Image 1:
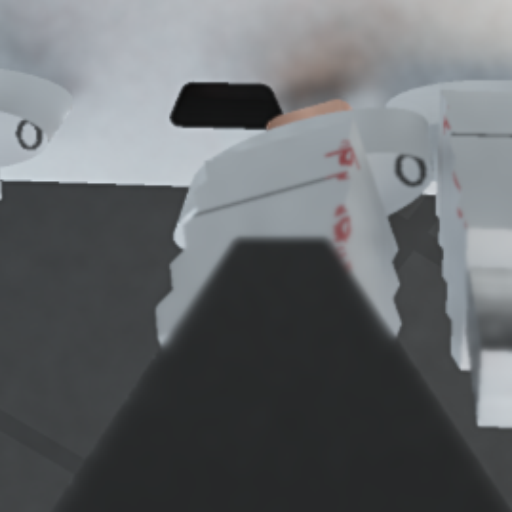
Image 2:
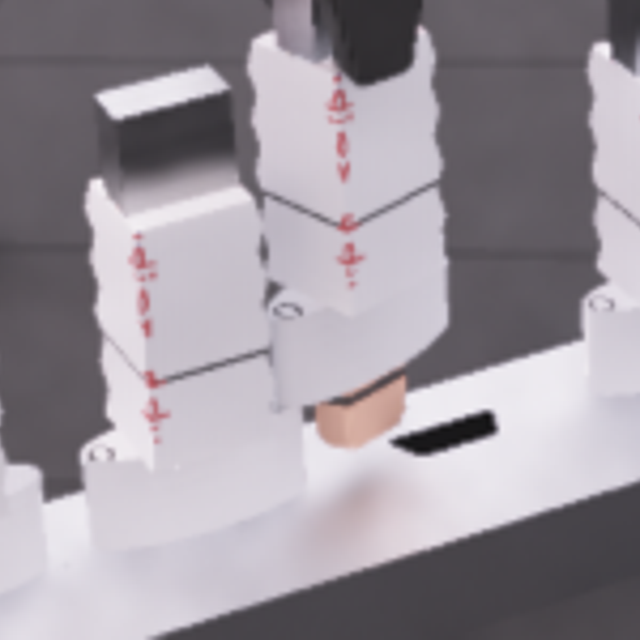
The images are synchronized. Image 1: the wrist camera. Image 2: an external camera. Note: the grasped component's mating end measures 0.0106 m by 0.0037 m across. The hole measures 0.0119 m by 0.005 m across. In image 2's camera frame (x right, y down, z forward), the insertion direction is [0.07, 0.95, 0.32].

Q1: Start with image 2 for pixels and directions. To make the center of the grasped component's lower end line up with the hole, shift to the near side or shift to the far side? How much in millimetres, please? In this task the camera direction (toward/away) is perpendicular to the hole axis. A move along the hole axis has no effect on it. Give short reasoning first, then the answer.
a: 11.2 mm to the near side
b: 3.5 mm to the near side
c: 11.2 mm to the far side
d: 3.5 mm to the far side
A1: Image 2: leading end at (367, 431), hole at (449, 435)
Image 1: leading end at (312, 121), hole at (227, 105)
Let g be the gap along the axis, d the offset away from image 2's camera, and s the offset to the right in image 2
s ≈ -8.1 mm
In image 2 it looks 0.7 mm out along the axis: 0.85 g + 0.53 d + 0.01 s = 0.7
In image 1 it looks -1.1 mm out along the axis: 0.39 g + 0.91 d - 0.11 s = -1.1
Solving: g = 3.1 mm, d = -3.5 mm
Answer: d
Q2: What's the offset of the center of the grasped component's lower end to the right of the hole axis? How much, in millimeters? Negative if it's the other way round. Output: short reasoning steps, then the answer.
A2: Leading end at (367, 431), hole at (449, 435)
Gap along the axis ≈ 3.1 mm
Pushed straight in, it lands at (369, 458)
Its miss has a component of 81.1 px left
Scale that way ≈ 10.05 px/mm
Offset = 81.1 / 10.05 = 8.1 mm
Answer: -8.1
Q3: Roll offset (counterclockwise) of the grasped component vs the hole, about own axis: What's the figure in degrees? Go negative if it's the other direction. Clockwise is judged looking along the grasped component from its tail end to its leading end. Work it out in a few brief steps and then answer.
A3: Across its leading end, its midline runs from (336, 450) to (398, 413)
Matched to the hole, that would run from (327, 444) to (407, 419)
So it's rolled about 19° counterclockwise
Answer: 19
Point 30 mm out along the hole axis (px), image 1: (180, 253)
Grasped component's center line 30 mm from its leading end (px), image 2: (348, 159)
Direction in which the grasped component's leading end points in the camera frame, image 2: [0.07, 0.95, 0.32]
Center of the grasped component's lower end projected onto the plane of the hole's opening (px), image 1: (313, 109)
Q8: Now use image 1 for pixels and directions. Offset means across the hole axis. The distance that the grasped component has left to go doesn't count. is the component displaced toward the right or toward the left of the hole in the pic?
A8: toward the right
